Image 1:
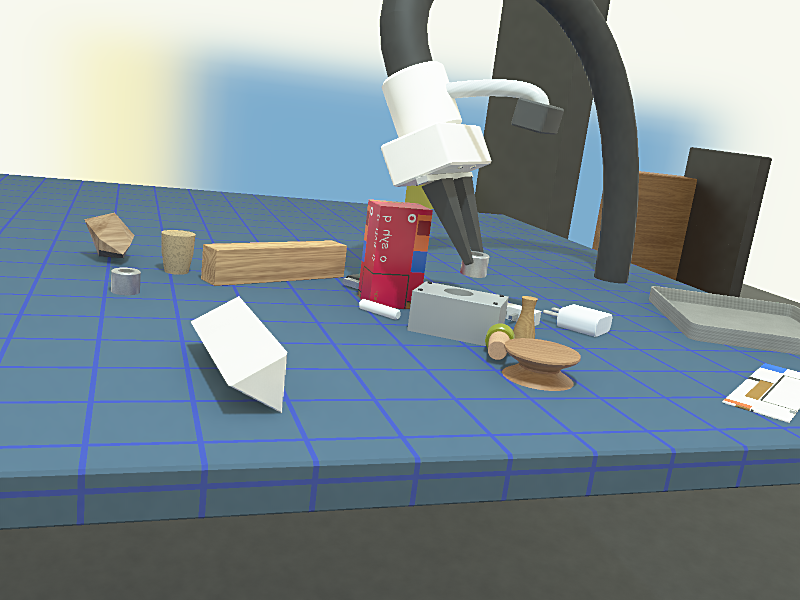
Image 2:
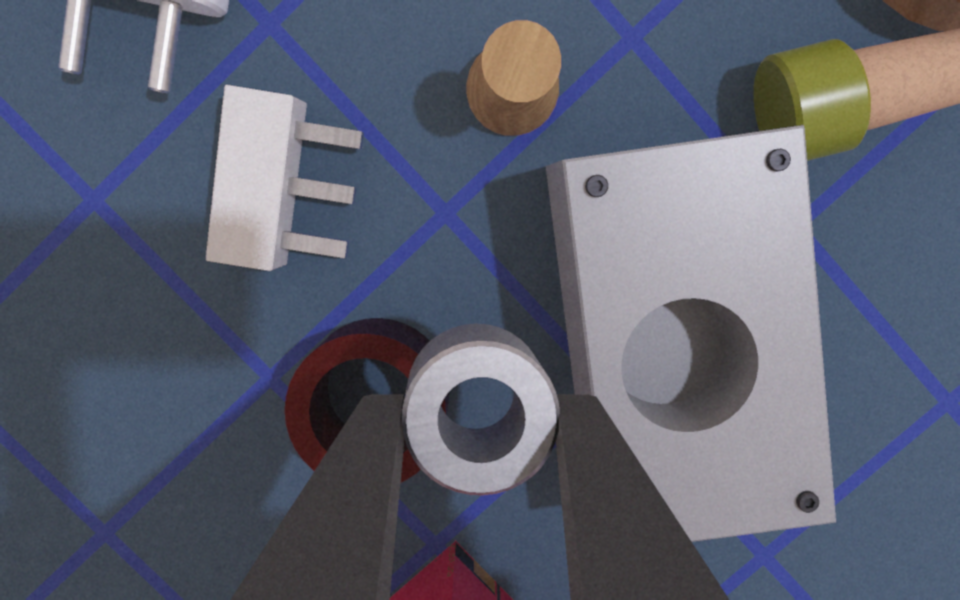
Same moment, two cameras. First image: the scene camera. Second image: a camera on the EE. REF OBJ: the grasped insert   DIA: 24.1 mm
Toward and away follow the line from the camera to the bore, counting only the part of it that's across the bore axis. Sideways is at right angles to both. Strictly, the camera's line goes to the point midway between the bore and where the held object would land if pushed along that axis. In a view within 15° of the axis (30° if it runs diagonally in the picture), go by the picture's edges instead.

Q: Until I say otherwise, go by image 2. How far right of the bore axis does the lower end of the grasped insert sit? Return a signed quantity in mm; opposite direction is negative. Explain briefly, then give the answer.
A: Leading end at (475, 391), bore at (689, 365)
Gap along the axis ≈ 10.0 mm
Pushed straight in, it lands at (476, 377)
Its miss has a component of 191.3 px left
Scale that way ≈ 5.33 px/mm
Offset = 191.3 / 5.33 = 35.9 mm
Answer: -35.9
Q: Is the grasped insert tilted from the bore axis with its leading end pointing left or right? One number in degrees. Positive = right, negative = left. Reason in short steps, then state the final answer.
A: Leading end at (475, 391)
10 mm back along its center line: (478, 405)
If it were straight, that would be at (475, 407)
The difference has a component of 3.5 px right
At about 6.11 px/mm, that's 3.5 / 6.11 = 0.6 mm
Its back end leans asin(0.6 / 10) = 3° that way, so its leading end points left
Answer: -3
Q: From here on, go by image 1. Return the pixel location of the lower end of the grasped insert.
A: (473, 273)
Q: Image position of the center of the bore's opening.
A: (458, 292)
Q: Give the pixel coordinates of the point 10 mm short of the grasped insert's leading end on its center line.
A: (474, 263)
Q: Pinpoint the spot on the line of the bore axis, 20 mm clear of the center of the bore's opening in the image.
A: (462, 269)
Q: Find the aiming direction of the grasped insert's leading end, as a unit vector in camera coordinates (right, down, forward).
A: [-0.13, 0.95, 0.30]
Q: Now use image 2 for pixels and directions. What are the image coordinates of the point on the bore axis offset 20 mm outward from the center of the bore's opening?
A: (723, 393)
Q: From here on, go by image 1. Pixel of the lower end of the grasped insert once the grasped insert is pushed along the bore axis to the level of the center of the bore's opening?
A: (471, 284)
